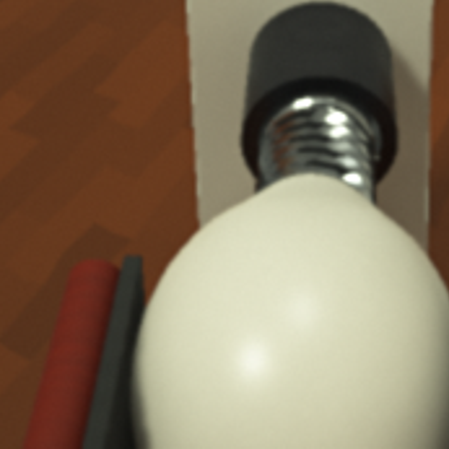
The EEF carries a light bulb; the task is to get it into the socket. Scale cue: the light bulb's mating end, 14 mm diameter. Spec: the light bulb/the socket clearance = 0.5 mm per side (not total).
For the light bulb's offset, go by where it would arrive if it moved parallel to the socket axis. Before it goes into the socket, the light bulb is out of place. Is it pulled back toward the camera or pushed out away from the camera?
Pulled back
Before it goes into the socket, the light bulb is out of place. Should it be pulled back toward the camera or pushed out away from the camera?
Pushed out
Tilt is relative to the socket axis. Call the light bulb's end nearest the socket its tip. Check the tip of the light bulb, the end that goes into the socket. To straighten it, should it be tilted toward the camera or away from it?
Toward the camera
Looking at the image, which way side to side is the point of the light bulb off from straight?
Right
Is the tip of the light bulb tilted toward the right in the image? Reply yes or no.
yes
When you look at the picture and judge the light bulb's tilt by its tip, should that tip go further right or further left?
The tip should go further left.
